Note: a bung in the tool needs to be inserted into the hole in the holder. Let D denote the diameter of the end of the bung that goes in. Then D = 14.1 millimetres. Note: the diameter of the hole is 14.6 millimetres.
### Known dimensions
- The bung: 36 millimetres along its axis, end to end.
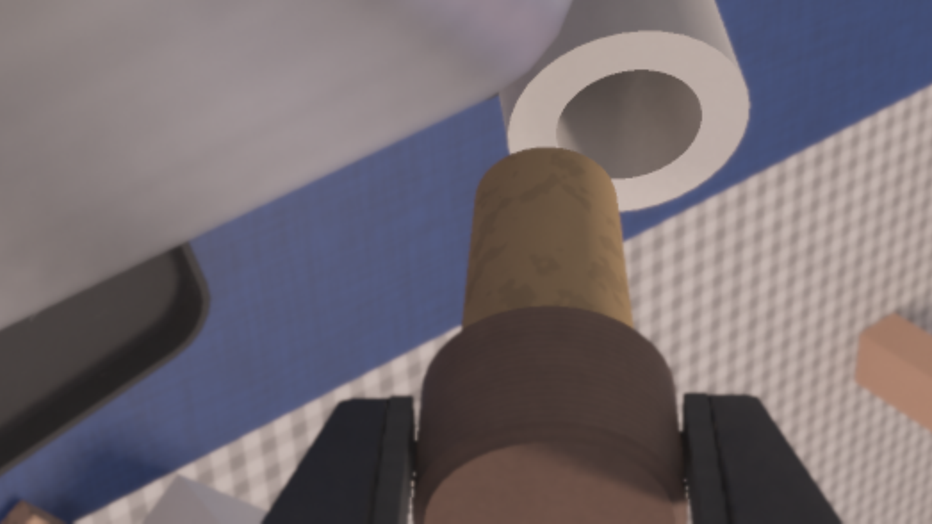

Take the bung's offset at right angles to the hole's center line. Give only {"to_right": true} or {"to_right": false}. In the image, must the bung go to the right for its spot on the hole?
{"to_right": true}
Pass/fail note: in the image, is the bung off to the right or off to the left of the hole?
Off to the left
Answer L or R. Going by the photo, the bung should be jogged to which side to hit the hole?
R
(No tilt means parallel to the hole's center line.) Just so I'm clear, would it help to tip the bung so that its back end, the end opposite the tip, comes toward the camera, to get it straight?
No
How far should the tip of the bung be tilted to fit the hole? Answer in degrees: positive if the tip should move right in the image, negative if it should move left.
-7°
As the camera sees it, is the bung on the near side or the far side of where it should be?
the near side
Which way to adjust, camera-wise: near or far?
Far.
